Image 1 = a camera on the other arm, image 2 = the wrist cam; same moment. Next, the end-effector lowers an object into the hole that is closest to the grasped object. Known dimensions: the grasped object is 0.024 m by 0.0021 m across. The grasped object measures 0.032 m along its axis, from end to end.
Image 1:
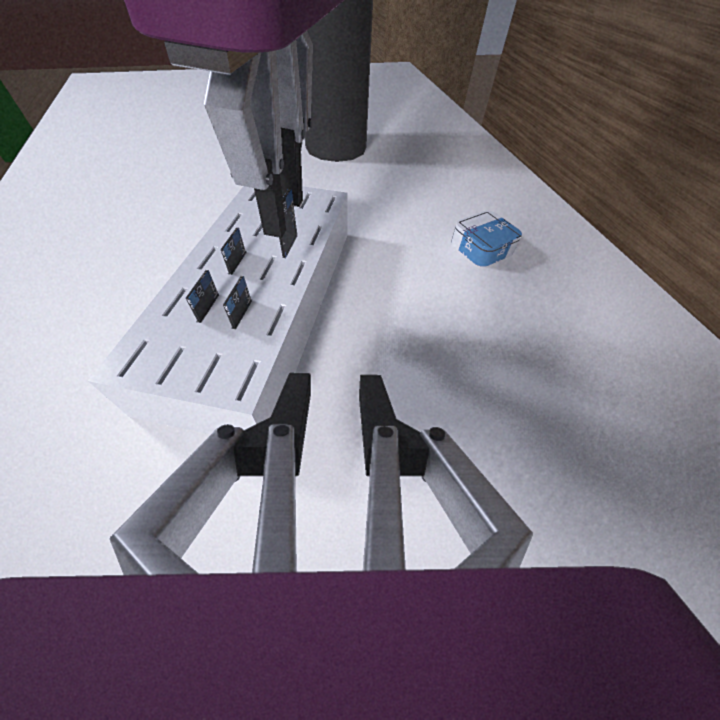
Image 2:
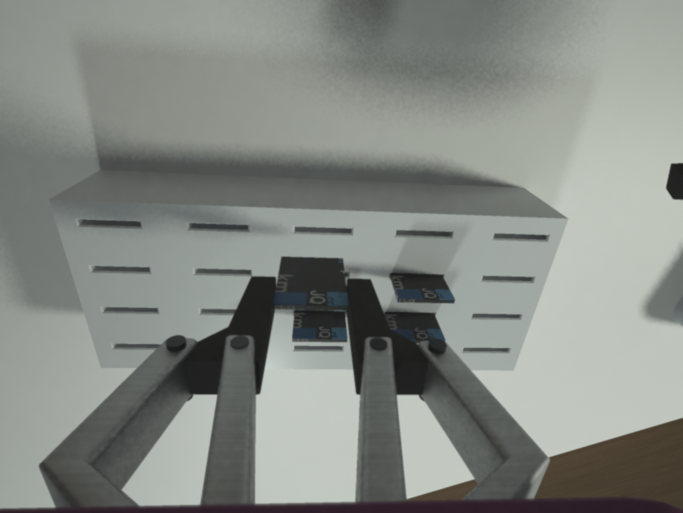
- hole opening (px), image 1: [298, 272]
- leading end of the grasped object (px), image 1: [290, 246]
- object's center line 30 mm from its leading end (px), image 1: [283, 202]
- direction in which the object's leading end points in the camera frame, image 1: [-0.04, 0.59, 0.81]
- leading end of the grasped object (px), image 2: [312, 259]
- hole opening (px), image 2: [323, 230]
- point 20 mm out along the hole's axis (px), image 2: [323, 252]
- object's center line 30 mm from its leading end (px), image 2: [311, 304]
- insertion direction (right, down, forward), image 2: [-0.05, -0.48, 0.88]
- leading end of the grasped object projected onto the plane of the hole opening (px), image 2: [312, 240]
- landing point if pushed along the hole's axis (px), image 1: [293, 267]

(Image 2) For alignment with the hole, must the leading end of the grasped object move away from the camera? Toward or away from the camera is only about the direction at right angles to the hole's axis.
no
